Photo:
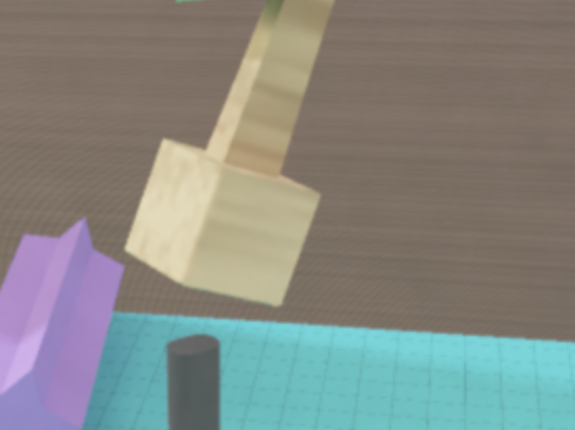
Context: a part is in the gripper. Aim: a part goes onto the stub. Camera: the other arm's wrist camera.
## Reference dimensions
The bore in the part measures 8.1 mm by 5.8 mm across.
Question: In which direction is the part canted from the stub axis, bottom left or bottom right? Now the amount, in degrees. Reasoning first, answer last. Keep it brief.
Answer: Bottom at [201, 278]
30 mm back along its center line: [277, 65]
If it were straight, that would be at [199, 61]
The difference has a component of 80.0 px right
At about 7.82 px/mm, that's 80.0 / 7.82 = 10.2 mm
Its top leans asin(10.2 / 30) = 20° that way, so its bottom points left
Final answer: 20° left
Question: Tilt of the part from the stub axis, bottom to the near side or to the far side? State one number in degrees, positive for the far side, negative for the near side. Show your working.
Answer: If it were straight, the part would be seen about 66° from end-on
It's seen about 81° from end-on
Its top leans 81 - 66 = 15° to the far side, so its bottom points to the near side
Final answer: -15
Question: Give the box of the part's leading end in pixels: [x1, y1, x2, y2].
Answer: [121, 249, 283, 308]
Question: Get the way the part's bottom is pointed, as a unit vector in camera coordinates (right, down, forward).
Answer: [-0.32, 0.94, 0.12]
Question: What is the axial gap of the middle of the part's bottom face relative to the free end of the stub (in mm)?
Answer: 9.8
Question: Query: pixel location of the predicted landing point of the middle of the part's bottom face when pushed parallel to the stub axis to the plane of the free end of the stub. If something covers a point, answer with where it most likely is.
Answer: [202, 344]
